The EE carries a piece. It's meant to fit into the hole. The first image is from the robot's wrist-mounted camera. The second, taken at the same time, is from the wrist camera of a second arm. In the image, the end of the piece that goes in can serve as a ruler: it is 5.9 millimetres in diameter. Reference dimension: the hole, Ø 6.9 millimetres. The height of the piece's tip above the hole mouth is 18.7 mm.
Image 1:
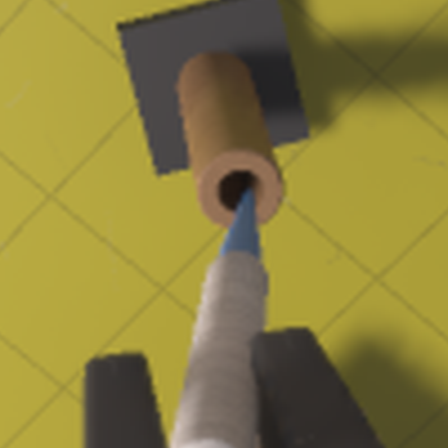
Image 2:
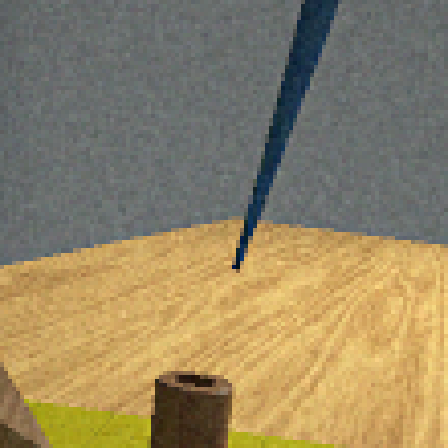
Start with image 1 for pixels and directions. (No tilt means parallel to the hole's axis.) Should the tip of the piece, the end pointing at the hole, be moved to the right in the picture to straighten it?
No
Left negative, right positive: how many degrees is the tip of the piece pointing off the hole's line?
4°
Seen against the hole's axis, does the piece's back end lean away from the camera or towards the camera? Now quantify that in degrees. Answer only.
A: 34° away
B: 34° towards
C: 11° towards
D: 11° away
C
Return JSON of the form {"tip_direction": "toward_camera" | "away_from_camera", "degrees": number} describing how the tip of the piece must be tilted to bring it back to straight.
{"tip_direction": "toward_camera", "degrees": 11}
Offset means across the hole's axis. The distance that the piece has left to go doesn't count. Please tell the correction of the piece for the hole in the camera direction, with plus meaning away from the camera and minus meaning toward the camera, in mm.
+6.4 mm
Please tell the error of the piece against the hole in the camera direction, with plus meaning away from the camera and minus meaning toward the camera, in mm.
-6.4 mm
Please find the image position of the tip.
(249, 193)
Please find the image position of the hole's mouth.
(240, 191)
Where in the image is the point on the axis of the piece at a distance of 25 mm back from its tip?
(244, 231)
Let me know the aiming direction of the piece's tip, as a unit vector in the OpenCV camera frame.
[0.22, -0.18, 0.96]
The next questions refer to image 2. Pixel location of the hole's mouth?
(195, 380)
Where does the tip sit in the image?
(235, 269)
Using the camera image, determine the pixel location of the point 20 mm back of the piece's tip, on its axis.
(279, 133)
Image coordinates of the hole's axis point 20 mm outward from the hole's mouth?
(209, 253)
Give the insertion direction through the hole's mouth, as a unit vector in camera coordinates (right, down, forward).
[-0.11, 0.95, 0.29]
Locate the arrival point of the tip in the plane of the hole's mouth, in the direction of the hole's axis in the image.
(221, 391)
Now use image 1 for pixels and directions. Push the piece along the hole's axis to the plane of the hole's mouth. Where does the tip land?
(238, 149)
